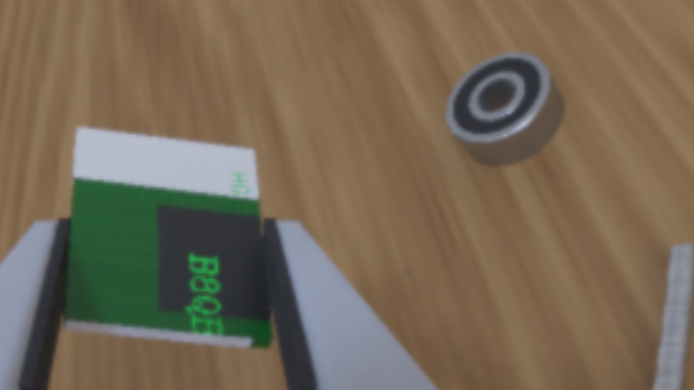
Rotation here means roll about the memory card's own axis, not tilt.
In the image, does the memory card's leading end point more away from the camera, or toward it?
away
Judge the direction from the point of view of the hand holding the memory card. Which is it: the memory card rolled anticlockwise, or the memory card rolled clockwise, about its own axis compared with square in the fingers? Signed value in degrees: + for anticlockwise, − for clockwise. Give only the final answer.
-10.5
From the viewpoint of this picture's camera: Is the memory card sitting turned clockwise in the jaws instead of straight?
yes
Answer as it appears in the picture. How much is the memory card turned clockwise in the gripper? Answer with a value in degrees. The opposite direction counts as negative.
10.5
